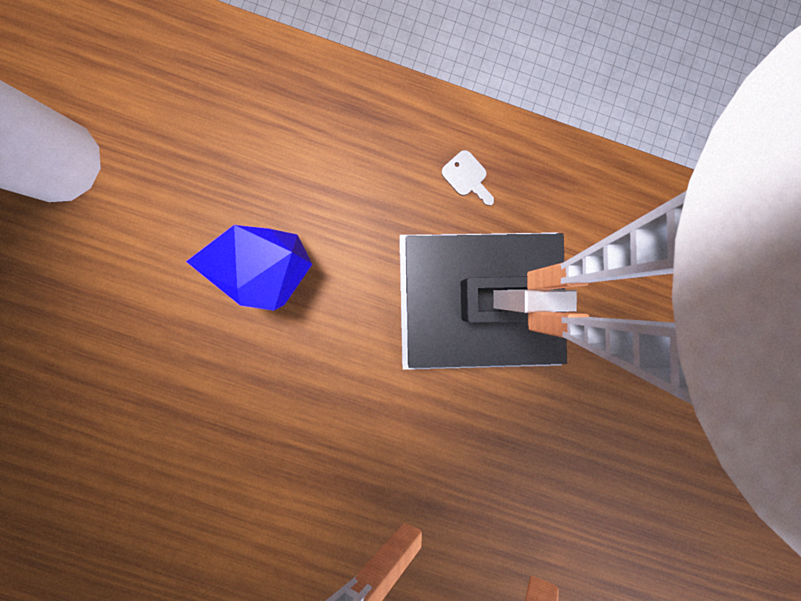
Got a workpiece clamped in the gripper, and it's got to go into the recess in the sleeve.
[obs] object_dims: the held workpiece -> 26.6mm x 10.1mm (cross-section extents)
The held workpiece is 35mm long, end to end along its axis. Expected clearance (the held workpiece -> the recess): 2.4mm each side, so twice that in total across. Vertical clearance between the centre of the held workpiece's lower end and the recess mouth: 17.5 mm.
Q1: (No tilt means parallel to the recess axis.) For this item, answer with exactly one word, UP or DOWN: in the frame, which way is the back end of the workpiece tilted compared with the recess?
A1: DOWN

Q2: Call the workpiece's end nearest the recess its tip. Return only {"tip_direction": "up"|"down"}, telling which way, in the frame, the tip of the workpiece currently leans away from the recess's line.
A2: {"tip_direction": "up"}

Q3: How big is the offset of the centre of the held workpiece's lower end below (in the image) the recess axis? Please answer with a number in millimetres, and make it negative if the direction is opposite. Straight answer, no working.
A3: 0

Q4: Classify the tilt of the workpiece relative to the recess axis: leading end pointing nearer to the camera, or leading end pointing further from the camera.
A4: nearer

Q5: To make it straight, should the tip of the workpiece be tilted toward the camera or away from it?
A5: The tip should be tilted 8° away from the camera.

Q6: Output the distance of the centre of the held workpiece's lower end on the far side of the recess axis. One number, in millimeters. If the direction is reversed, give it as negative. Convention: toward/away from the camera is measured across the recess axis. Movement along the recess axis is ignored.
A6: 1

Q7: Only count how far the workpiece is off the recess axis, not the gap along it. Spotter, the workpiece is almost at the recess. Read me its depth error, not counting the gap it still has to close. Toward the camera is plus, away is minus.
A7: -1 mm

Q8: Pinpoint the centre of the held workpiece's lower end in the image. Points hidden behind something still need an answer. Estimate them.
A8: (514, 298)

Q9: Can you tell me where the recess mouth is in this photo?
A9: (502, 299)

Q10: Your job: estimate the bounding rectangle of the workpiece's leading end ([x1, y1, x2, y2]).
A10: [494, 290, 534, 306]

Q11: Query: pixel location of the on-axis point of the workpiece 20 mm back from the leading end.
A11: (534, 300)

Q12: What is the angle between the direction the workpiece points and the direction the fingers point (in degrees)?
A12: 11°

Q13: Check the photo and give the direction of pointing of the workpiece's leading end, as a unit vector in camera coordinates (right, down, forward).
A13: [-0.17, -0.04, 0.99]

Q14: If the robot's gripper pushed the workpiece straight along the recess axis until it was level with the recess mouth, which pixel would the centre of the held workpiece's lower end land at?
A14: (504, 299)
